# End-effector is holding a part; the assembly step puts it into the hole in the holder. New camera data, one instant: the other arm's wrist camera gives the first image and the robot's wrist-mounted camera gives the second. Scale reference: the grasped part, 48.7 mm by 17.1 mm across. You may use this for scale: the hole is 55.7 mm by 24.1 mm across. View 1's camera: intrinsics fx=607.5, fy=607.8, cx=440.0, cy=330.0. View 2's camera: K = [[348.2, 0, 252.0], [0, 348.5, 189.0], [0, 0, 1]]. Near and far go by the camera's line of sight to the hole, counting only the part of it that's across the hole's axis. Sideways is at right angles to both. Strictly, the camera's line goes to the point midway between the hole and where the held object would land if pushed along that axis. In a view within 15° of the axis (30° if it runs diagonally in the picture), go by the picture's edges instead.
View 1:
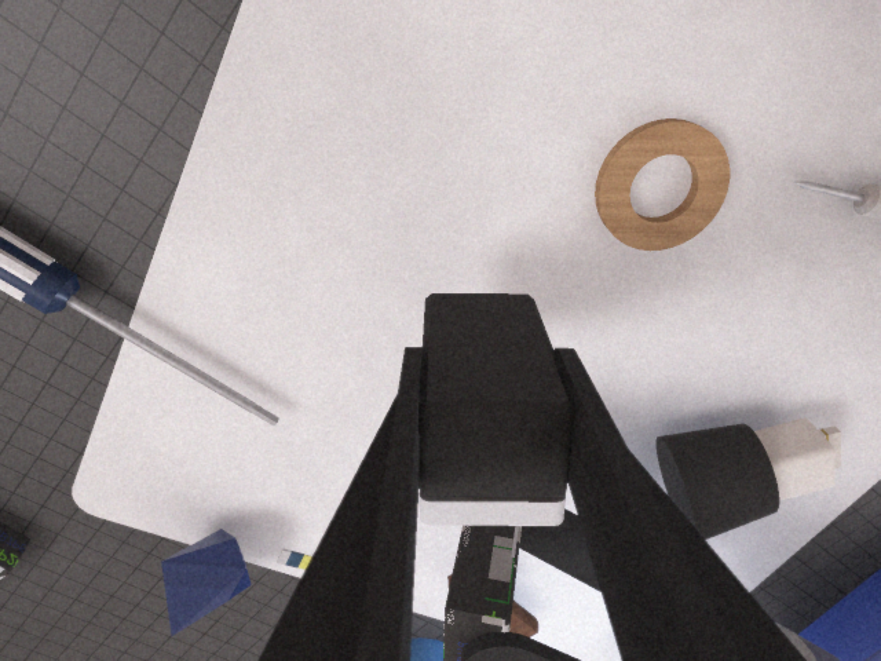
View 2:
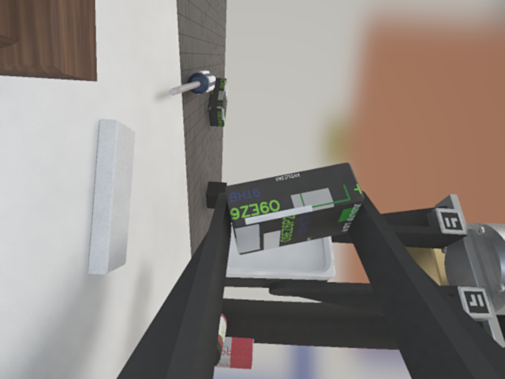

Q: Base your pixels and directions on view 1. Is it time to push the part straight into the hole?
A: Not yet. Swing the part's back end 9° toward the viewer, pivoting on its leading end. Twist it 12° clockwise, as seen from its back end. Shift the part 3.2 mm to the left. Then guide it straight in.
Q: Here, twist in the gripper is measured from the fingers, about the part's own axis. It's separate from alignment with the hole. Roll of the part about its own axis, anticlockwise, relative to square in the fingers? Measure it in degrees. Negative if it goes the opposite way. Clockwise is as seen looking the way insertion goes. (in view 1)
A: 12
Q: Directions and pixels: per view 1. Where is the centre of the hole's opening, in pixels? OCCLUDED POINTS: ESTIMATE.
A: (482, 442)
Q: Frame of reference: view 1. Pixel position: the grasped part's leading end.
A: (489, 539)
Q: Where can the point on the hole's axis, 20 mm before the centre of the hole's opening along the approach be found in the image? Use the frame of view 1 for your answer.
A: (480, 502)
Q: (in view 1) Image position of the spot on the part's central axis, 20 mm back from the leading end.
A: (485, 581)
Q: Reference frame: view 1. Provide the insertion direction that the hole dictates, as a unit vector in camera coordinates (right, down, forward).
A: [0.01, -0.91, -0.41]
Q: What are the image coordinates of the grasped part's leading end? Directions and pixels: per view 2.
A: (288, 227)
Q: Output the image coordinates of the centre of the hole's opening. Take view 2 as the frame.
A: (275, 245)
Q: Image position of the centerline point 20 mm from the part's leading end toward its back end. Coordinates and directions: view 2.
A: (291, 207)
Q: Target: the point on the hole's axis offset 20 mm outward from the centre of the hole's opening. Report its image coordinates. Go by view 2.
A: (282, 231)
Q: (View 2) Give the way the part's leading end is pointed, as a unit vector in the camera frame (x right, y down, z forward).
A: [0.03, 0.49, 0.87]
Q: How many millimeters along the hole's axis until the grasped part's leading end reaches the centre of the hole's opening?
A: 33.3 mm
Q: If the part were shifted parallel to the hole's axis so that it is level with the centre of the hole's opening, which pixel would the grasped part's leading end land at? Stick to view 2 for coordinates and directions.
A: (275, 251)
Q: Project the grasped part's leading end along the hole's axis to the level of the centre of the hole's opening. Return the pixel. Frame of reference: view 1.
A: (494, 441)
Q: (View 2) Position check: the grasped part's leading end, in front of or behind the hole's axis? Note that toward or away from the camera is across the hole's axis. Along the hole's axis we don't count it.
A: in front
